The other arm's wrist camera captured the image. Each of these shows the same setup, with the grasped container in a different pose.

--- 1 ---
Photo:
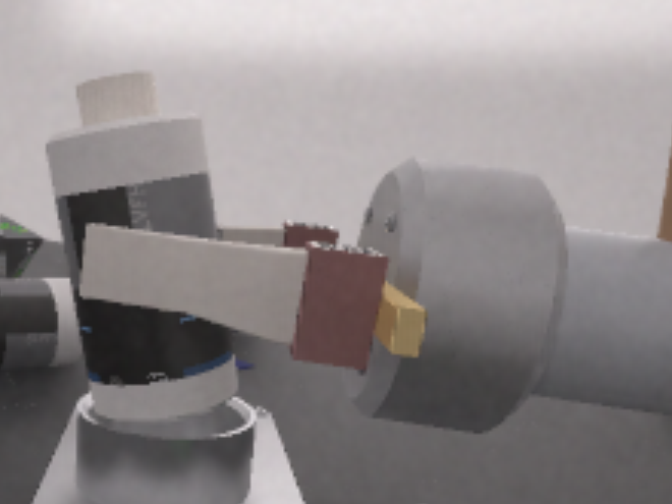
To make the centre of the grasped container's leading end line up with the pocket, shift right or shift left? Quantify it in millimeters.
0 mm
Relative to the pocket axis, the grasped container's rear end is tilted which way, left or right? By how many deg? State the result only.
left, 12°

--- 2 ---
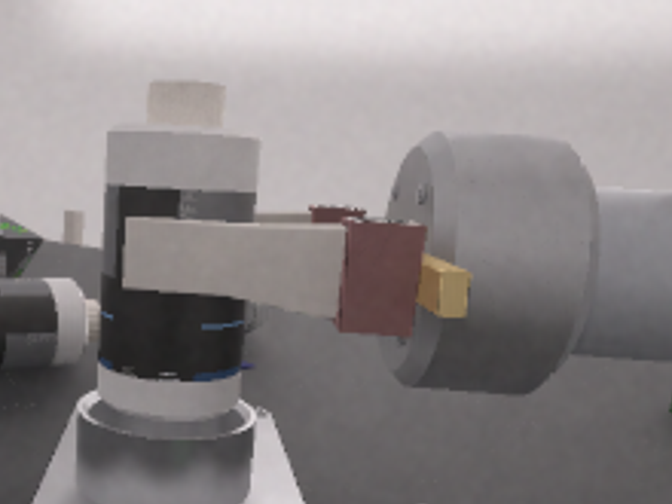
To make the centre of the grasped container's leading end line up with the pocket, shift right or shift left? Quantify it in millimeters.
0 mm
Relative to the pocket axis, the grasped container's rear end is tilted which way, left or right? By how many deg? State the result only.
0°

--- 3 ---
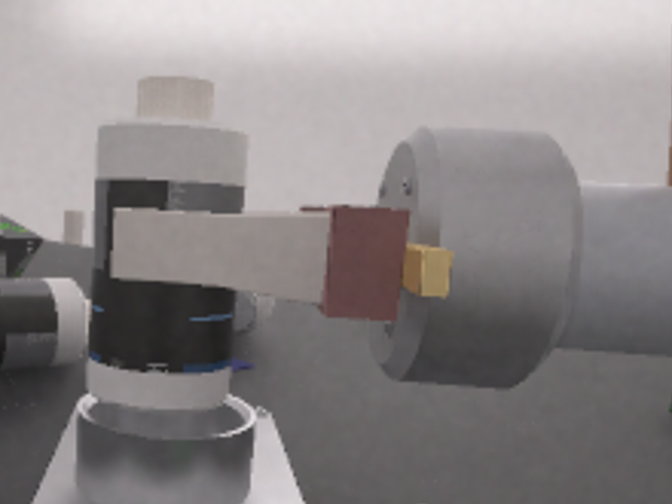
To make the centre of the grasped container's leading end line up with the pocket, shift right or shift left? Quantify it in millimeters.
right, 3 mm
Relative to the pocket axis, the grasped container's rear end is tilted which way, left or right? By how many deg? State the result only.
0°

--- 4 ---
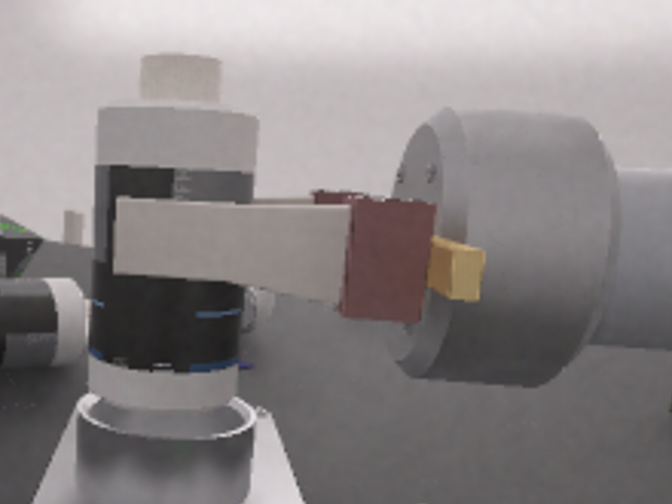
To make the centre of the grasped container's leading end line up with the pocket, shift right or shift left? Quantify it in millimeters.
right, 2 mm
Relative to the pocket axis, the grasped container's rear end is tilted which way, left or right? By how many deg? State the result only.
0°

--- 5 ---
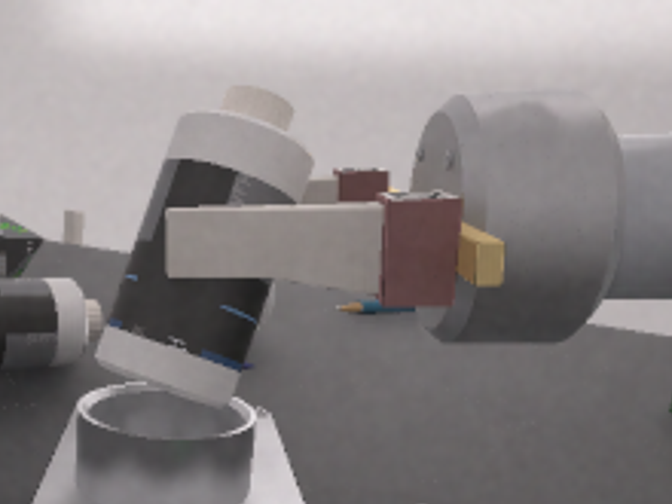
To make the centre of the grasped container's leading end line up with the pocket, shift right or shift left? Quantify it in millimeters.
right, 3 mm
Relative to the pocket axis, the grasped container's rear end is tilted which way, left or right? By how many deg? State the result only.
right, 16°

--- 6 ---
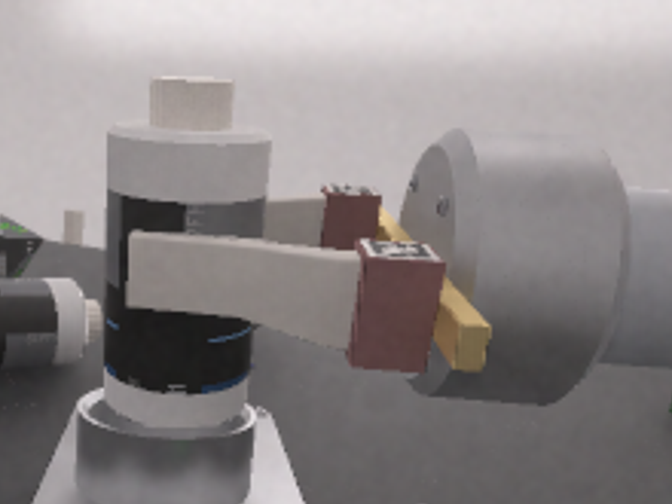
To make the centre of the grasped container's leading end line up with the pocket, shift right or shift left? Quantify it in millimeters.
left, 2 mm
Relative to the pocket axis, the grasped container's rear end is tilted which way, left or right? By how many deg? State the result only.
0°

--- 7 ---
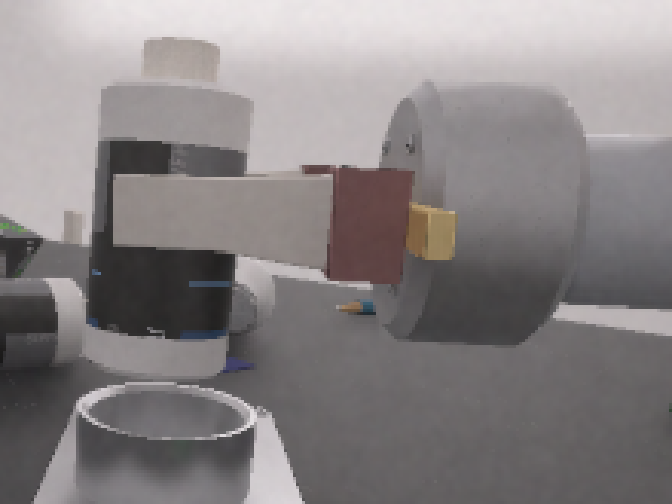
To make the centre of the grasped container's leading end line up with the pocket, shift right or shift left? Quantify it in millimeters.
right, 5 mm
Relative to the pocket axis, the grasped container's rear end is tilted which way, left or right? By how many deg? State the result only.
right, 2°

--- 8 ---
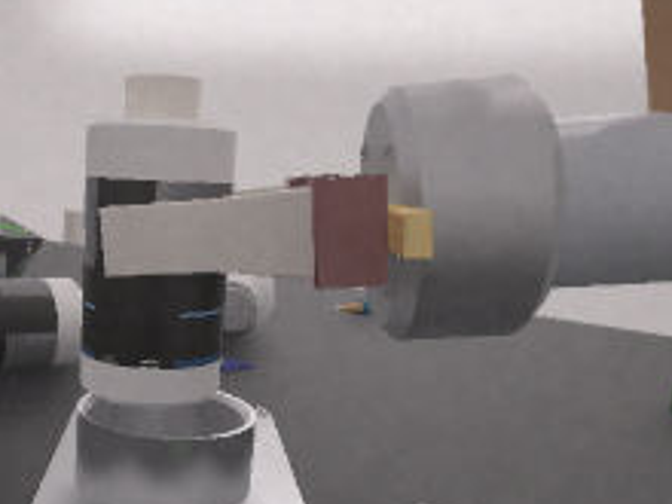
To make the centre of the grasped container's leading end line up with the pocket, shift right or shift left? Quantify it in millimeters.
right, 6 mm
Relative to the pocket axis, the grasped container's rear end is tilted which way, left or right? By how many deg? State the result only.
left, 1°
